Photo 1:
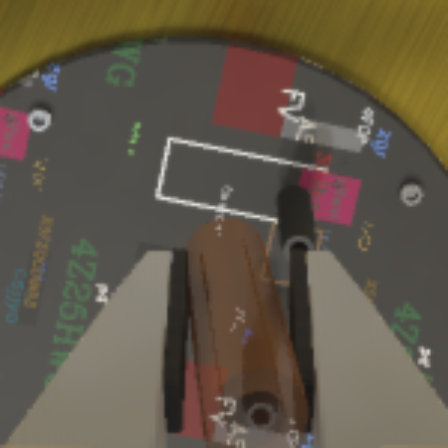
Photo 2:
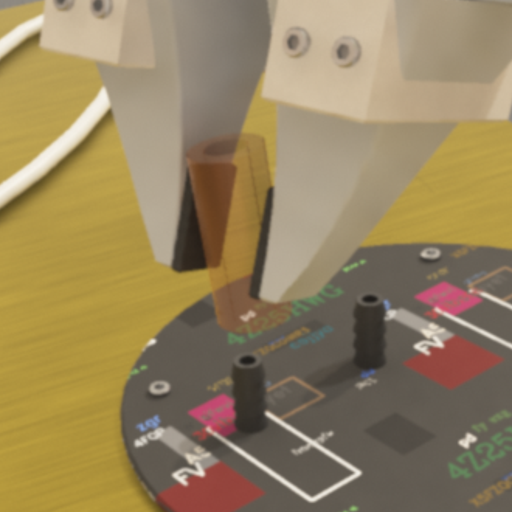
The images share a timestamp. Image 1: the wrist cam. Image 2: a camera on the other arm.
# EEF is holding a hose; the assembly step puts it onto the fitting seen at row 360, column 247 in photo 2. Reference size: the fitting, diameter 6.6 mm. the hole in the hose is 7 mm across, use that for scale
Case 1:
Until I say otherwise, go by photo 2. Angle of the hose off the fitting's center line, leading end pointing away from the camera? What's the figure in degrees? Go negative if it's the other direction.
-5

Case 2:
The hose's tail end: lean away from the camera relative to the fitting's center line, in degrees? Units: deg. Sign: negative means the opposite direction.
5

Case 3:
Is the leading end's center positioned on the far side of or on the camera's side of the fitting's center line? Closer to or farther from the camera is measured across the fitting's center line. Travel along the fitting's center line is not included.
camera's side

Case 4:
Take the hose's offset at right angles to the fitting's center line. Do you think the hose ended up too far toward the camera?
Yes

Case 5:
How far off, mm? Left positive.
-1.8 mm
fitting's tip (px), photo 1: x=298, y=250
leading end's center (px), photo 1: x=223, y=256
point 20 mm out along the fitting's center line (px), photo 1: x=307, y=334
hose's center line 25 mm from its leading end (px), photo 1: x=249, y=387
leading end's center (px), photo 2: x=255, y=316
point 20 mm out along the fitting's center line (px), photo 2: x=241, y=266
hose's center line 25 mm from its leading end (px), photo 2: x=230, y=176
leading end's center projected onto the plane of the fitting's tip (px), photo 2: x=260, y=413
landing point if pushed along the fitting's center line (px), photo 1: x=225, y=182

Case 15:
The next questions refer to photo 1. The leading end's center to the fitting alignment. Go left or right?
right

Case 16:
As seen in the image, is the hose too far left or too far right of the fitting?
Too far left

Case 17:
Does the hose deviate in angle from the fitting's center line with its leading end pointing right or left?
left
